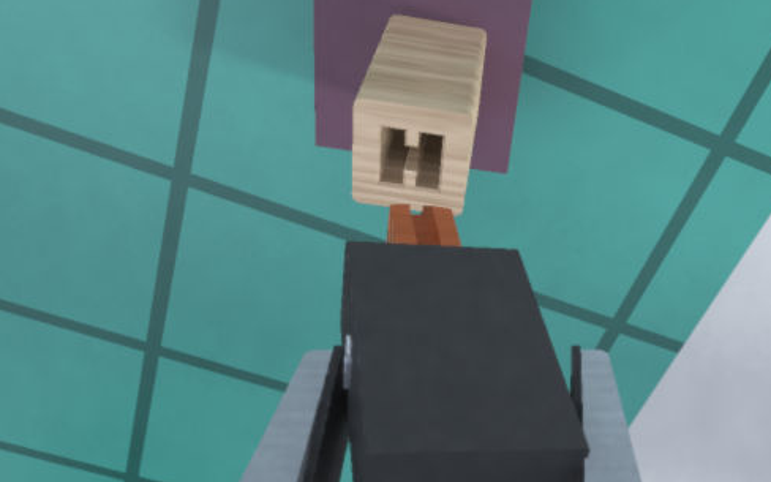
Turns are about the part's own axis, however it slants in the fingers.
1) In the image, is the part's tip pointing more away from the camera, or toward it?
Away
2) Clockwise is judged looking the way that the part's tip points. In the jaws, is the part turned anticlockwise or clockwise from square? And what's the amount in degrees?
Clockwise, 12°
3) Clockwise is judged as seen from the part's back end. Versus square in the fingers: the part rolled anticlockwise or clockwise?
Clockwise
